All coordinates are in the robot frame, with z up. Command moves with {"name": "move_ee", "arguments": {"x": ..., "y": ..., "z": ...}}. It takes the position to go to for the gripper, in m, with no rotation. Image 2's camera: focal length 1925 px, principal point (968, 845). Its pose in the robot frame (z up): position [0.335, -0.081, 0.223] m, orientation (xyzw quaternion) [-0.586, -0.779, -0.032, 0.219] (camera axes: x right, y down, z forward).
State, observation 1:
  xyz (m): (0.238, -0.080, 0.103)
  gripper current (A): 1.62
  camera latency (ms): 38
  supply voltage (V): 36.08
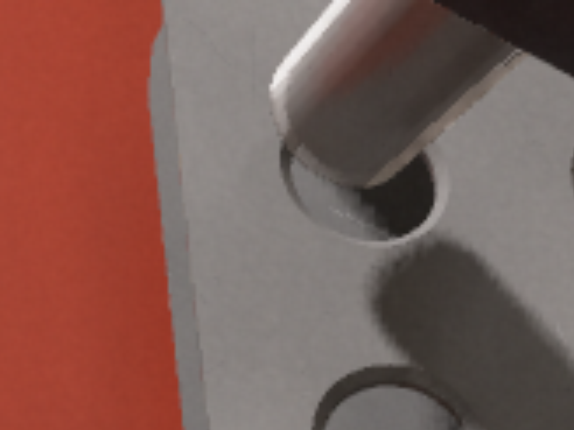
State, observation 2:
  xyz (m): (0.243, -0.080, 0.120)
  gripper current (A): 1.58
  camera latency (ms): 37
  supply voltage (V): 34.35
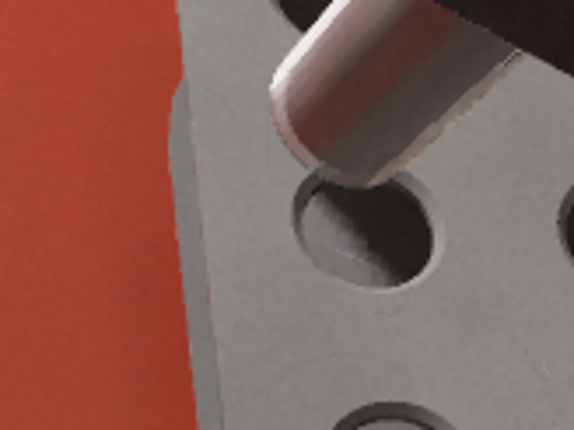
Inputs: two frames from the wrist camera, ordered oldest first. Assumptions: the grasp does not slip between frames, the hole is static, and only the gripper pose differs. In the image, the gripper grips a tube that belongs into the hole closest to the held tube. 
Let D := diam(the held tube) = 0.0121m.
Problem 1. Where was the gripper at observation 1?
(0.238, -0.080, 0.103)
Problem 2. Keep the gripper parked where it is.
{"name": "move_ee", "arguments": {"x": 0.243, "y": -0.080, "z": 0.120}}
